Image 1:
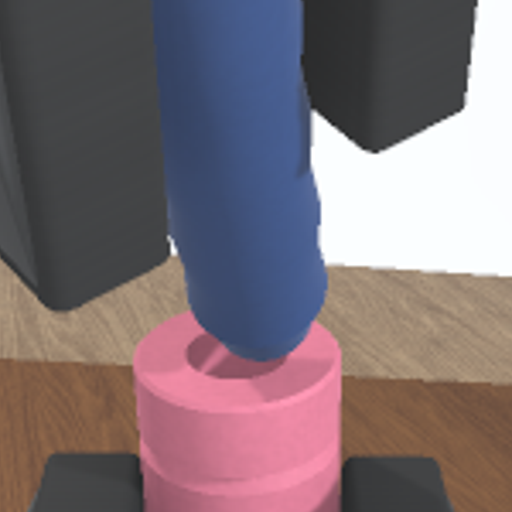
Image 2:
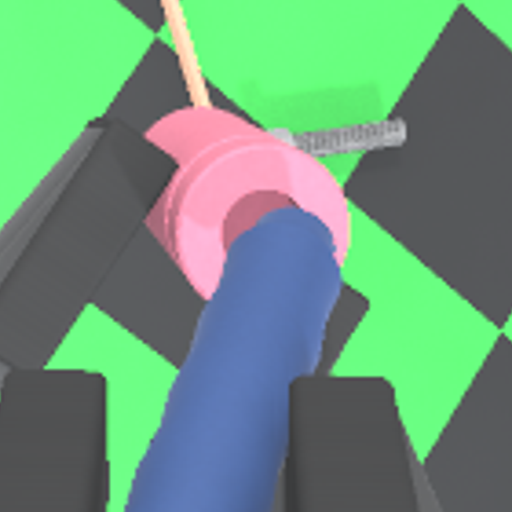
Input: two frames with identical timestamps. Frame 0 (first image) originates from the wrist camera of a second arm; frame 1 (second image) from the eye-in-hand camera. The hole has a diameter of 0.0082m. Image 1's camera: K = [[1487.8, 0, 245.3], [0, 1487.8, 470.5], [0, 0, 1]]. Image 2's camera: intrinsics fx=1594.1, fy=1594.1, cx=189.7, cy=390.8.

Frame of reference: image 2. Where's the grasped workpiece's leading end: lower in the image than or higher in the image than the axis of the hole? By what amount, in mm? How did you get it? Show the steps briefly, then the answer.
Tip at (293,242), hole at (264,233)
Gap along the axis ≈ 2.5 mm
Pushed straight in, it lands at (288,238)
Its miss has a component of 5.4 px down in the image
Scale that way ≈ 10.65 px/mm
Offset = 5.4 / 10.65 = 0.5 mm
=> Lower, 0.5 mm
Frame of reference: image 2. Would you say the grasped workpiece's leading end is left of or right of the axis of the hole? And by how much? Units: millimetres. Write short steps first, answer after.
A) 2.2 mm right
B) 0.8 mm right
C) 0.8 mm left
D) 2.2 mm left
Tip at (293,242), hole at (264,233)
Gap along the axis ≈ 2.5 mm
Pushed straight in, it lands at (288,238)
Its miss has a component of 23.6 px right
Scale that way ≈ 10.56 px/mm
Offset = 23.6 / 10.56 = 2.2 mm
=> A
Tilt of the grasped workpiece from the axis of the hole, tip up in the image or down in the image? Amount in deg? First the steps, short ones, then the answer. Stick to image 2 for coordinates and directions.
Tip at (293,242)
30 mm back along its center line: (219,448)
If it were straight, that would be at (379,311)
The difference has a component of 146.6 px down in the image
At about 12.81 px/mm, that's 146.6 / 12.81 = 11.4 mm
Its tail end leans asin(11.4 / 30) = 22° that way, so its tip points up in the image
=> Up, 22°
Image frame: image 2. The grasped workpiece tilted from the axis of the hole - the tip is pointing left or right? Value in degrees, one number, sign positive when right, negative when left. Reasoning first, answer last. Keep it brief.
Tip at (293,242)
30 mm back along its center line: (219,448)
If it were straight, that would be at (379,311)
The difference has a component of 144.2 px left
At about 12.98 px/mm, that's 144.2 / 12.98 = 11.1 mm
Its tail end leans asin(11.1 / 30) = 22° that way, so its tip points right
=> 22
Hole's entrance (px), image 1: (236,352)
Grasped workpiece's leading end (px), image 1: (262,318)
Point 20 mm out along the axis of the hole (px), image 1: (228,111)
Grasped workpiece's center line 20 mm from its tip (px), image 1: (236,175)
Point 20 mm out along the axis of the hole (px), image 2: (312,273)
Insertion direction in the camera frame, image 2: [-0.15, -0.26, 0.95]
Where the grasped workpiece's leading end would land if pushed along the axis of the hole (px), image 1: (263,345)
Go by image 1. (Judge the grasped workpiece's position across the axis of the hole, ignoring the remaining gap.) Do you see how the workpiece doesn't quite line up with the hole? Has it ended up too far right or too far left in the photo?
It's ended up too far right.
